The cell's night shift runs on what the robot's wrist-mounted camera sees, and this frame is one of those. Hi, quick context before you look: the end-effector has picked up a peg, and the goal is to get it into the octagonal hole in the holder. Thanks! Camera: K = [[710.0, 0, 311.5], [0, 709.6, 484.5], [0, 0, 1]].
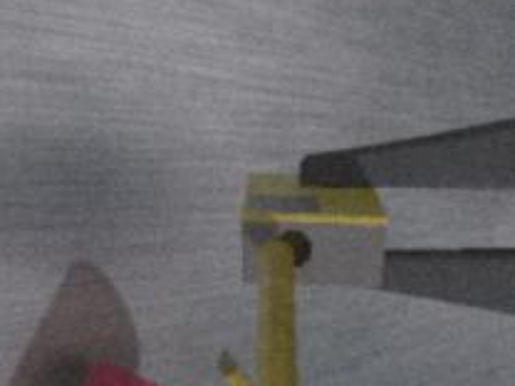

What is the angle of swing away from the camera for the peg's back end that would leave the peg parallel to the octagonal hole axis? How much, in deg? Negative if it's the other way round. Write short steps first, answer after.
If it were straight, the peg would be seen about 17° from end-on
It's seen about 24° from end-on
Its back end leans 24 - 17 = 7° farther from the camera, so its tip points closer to the camera
=> -7
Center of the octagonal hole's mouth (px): (293, 249)
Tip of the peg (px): (276, 255)
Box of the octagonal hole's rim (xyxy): [274, 230, 311, 267]
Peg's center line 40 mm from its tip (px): (276, 359)
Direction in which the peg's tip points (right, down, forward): [-0.04, -0.67, 0.74]
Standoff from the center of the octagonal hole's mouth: 3.6 mm
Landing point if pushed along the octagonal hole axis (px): (276, 250)
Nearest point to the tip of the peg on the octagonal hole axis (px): (293, 254)
